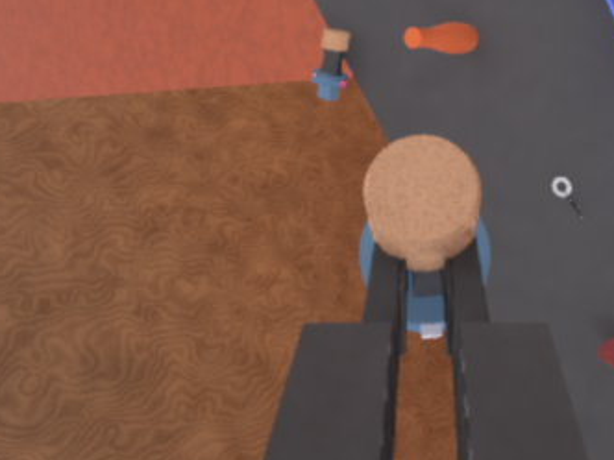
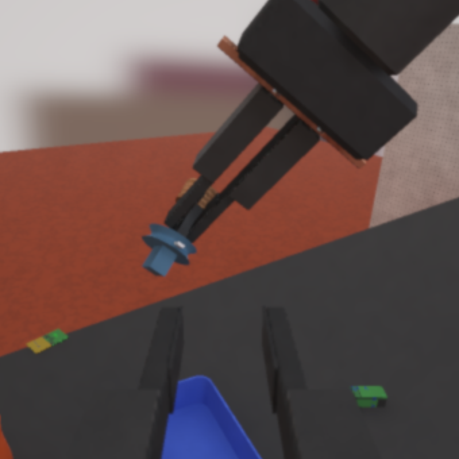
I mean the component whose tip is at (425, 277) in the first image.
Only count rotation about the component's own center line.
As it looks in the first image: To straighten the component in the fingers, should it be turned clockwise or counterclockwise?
Clockwise
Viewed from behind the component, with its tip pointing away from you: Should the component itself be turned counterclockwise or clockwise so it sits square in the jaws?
Clockwise
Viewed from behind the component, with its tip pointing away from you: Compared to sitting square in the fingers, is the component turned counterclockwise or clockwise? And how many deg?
Counterclockwise, 5°
